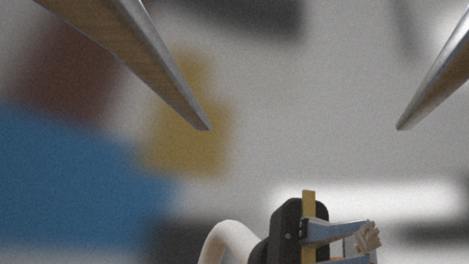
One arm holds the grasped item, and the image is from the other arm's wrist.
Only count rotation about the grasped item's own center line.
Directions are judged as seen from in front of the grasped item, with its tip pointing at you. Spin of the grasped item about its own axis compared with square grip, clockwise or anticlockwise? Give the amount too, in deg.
25 deg anticlockwise
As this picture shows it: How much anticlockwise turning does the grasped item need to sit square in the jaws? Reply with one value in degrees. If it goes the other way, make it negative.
-25
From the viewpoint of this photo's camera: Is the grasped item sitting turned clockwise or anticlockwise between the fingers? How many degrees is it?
25 deg anticlockwise
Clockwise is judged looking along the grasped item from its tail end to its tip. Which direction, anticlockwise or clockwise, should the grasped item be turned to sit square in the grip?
anticlockwise
